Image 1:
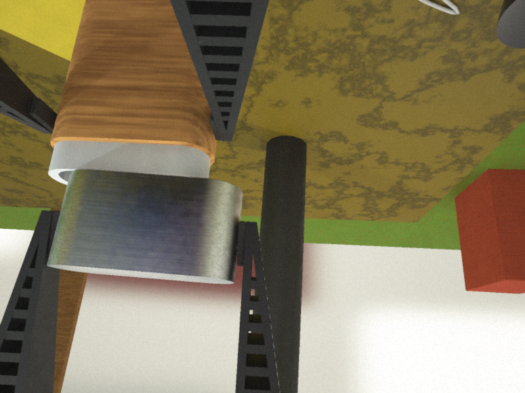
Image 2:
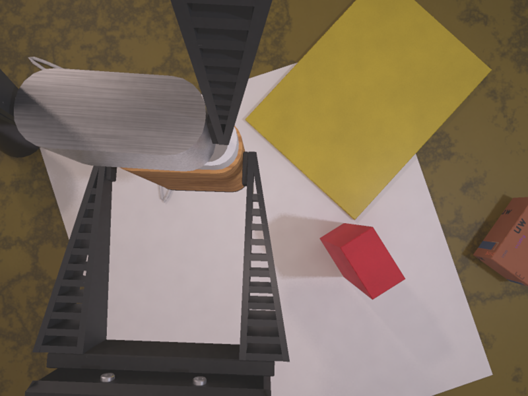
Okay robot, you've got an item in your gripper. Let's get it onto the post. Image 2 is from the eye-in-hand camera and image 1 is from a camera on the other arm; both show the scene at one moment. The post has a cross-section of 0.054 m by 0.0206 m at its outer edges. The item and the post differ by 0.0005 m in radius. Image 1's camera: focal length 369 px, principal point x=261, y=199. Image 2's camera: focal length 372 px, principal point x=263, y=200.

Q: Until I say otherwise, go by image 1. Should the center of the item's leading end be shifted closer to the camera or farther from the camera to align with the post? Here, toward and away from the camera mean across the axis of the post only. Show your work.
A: Image 1: leading end at x=158, y=186, post at x=129, y=182
Image 2: leading end at x=140, y=136, post at x=167, y=137
Let g be the gap along the axis, d the offset away from image 1's camera, and s the offset to the right in image 1
s ≈ 9.6 mm
In image 1 it looks -0.3 mm out along the axis: 0.95 g + 0.3 d - 0.01 s = -0.3
In image 2 it looks 6.9 mm across the axis (down is positive): -0.93 d + 0.36 s = 6.9
Solving: g = 1.0 mm, d = -3.7 mm
So: Farther
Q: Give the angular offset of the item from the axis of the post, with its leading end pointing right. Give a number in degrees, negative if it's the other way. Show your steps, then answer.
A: Leading end at x=158, y=186
30 mm back along its center line: x=143, y=273
If it were straight, that would be at x=145, y=273
The difference has a component of 2.4 px left
At about 3.24 px/mm, that's 2.4 / 3.24 = 0.7 mm
Its rear end leans asin(0.7 / 30) = 1° that way, so its leading end points right
So: 1
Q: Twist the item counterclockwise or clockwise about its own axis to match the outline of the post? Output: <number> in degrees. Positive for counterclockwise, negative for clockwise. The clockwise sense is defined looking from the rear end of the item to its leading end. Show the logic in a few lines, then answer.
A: Across its leading end, its midline runs from x=75, y=179 to x=242, y=192
Matched to the post, that would run from x=76, y=180 to x=242, y=192
So it's rolled about 1° clockwise
So: 1
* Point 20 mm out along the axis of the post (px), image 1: x=120, y=238
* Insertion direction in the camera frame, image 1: [0.05, -0.95, 0.30]
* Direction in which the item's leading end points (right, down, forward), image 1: [0.08, -0.95, 0.30]
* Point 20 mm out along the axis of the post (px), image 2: x=152, y=123
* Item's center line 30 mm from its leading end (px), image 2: x=110, y=111
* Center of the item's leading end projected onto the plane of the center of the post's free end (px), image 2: x=141, y=137
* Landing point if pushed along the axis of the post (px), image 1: x=159, y=183
